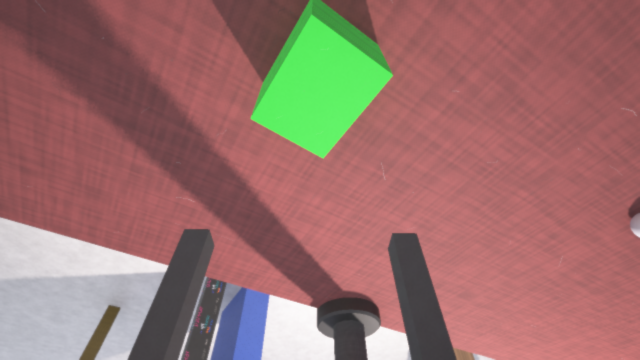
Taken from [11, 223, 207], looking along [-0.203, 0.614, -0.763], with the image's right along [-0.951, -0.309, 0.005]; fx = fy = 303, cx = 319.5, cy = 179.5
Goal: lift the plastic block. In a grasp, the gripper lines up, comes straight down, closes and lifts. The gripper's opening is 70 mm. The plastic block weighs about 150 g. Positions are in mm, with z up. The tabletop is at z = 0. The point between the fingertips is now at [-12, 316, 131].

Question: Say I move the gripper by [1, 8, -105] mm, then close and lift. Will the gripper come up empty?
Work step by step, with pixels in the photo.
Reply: Open fingertips: [251, 119] and [354, 122]
Their height above the table: 25 mm
Way in: clear.
The fingers overlap it by 26 mm from their tips.
They meet a corner or a slope.
That's too steep for friction to hold.
Answer: Yes.

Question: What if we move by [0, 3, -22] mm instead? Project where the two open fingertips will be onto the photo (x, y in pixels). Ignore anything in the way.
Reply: [224, 202] and [378, 205]
